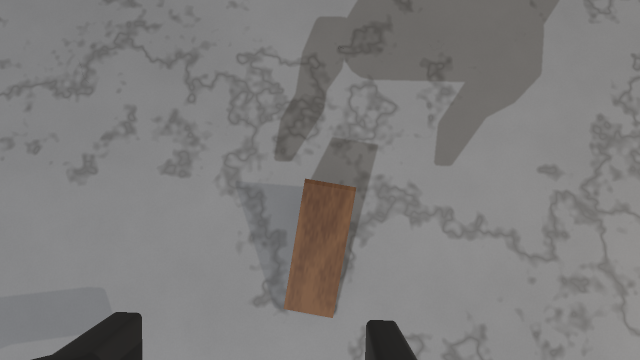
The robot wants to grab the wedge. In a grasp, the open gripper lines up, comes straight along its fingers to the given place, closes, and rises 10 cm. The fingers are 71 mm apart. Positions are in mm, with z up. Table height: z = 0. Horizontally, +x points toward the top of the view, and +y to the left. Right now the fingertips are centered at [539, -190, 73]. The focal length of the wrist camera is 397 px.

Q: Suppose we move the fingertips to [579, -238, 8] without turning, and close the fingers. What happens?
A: A finger hits the wedge on the way in.
